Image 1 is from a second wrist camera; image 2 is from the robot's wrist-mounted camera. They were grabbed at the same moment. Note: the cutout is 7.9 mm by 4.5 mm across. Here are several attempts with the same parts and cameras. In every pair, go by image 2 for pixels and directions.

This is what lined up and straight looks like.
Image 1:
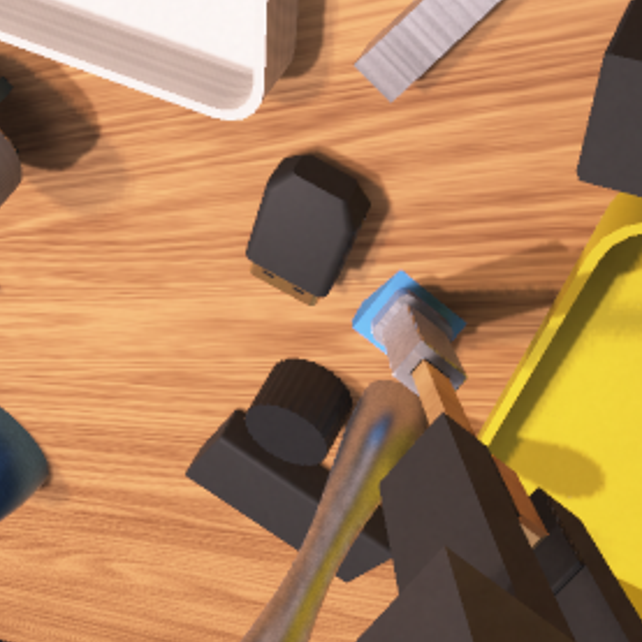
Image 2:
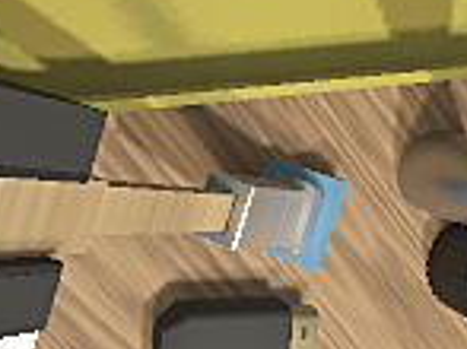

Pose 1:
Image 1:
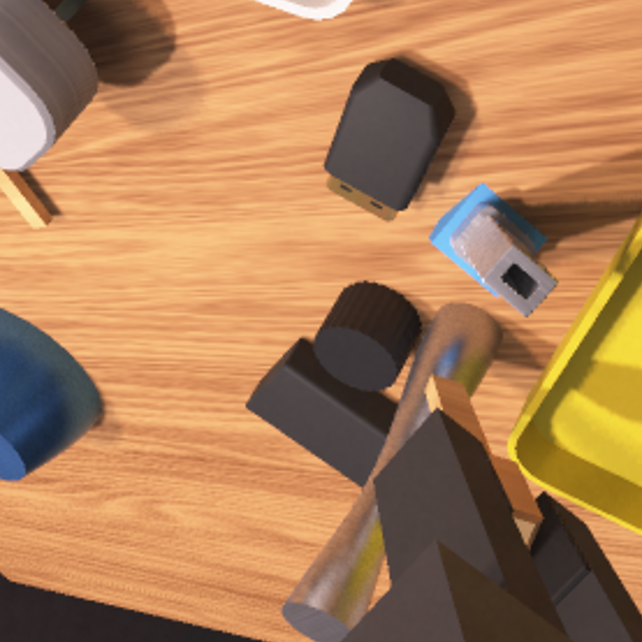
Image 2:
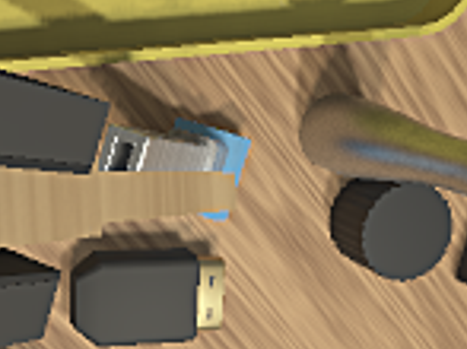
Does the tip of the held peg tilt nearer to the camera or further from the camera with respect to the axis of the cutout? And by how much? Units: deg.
nearer, 2 deg
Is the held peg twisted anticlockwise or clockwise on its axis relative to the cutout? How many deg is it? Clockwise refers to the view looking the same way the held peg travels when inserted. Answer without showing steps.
anticlockwise, 21 deg
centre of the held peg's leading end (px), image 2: [226, 191]
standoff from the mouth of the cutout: 5.7 mm

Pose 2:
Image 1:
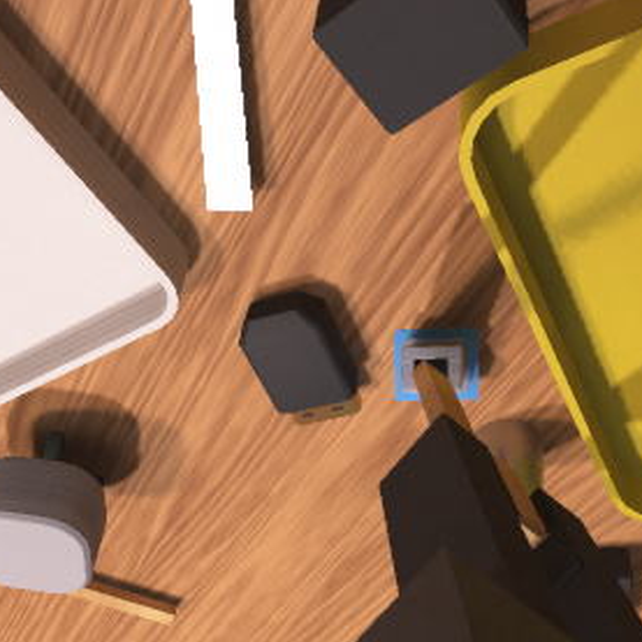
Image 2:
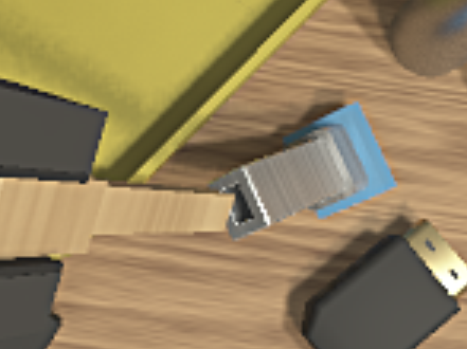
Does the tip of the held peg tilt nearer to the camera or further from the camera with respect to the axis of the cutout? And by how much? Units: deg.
further, 15 deg
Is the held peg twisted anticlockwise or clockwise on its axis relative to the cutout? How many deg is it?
clockwise, 41 deg
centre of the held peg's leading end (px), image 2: [220, 210]
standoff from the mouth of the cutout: 8.8 mm
